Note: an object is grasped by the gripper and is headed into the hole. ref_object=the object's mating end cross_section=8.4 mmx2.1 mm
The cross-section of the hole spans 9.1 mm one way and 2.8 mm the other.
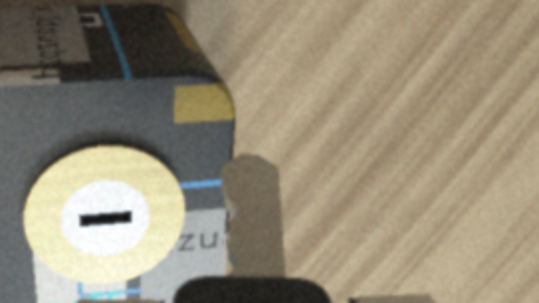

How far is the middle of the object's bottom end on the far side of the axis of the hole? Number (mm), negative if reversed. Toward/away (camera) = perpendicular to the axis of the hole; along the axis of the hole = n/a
-7.6
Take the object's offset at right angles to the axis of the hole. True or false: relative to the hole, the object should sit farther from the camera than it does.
True
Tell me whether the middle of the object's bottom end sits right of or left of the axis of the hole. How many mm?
Right, 24.3 mm
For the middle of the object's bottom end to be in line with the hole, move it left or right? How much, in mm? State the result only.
Left, 24.3 mm
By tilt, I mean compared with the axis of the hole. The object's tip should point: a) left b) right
a
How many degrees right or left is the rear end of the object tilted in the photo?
17° left.
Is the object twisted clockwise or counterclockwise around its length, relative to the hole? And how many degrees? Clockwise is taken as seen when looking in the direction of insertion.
Counterclockwise, 3°
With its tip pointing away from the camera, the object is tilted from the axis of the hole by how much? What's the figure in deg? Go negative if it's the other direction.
-6
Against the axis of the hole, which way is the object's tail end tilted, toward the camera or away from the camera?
Away
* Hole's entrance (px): (105, 218)
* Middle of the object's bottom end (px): (248, 159)
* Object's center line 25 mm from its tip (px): (251, 285)
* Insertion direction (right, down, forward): [-0.21, -0.42, 0.89]
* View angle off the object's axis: 39°
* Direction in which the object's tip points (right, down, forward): [0.05, -0.58, 0.81]
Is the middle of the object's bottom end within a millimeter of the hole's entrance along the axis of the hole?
No
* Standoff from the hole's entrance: 10.7 mm
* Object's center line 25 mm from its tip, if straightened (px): (305, 254)
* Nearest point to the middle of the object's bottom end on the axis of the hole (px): (113, 255)
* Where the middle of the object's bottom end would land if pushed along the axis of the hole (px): (230, 128)
